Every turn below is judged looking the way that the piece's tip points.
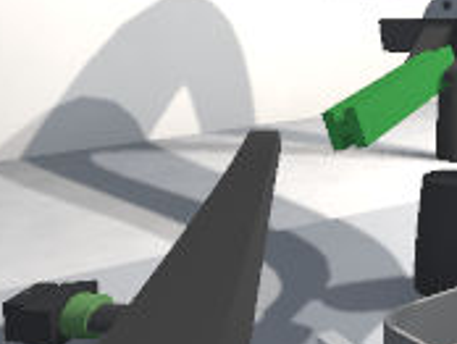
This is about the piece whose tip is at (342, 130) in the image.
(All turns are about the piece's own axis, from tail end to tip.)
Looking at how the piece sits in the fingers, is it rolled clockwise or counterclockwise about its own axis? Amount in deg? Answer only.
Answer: clockwise, 14°
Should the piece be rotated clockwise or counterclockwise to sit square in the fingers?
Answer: counterclockwise
